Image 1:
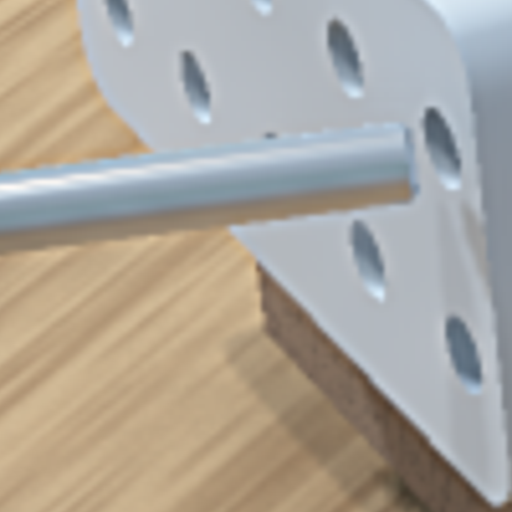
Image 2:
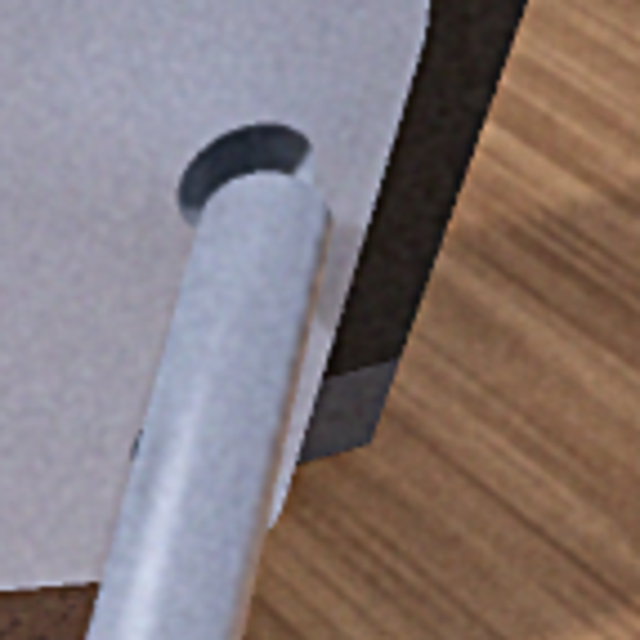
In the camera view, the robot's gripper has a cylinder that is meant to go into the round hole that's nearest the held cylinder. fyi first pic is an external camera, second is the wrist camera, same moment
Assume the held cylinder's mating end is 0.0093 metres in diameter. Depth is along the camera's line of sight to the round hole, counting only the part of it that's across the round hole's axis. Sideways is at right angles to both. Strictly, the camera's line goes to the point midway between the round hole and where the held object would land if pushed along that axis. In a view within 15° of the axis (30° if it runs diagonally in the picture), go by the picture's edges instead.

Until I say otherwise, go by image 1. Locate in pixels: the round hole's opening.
[441, 148]
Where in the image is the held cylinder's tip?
[415, 161]
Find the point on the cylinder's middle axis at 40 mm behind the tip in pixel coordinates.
[65, 205]
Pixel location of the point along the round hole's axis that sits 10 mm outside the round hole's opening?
[362, 172]
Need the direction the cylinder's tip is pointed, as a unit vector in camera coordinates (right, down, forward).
[0.99, -0.12, 0.06]
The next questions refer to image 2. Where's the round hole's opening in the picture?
[245, 182]
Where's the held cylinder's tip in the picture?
[267, 218]
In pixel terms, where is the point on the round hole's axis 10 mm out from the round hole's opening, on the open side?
[271, 279]
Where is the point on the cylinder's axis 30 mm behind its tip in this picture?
[188, 538]
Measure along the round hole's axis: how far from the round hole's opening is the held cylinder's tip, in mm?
4 mm
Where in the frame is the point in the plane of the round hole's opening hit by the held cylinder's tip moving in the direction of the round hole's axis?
[257, 182]
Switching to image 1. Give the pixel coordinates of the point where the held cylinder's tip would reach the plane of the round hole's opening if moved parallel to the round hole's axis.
[445, 152]
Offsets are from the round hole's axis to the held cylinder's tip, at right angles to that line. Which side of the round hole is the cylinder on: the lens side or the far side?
the lens side
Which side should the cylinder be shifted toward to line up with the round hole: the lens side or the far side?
the far side
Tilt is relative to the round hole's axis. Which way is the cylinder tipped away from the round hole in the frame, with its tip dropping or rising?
dropping
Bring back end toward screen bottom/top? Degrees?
Toward screen bottom, 10°
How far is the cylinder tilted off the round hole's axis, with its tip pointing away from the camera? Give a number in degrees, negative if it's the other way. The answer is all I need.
-18
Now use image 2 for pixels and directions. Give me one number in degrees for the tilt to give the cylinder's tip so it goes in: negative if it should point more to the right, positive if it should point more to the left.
+19°
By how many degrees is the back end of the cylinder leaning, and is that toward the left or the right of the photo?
19°, toward the left.
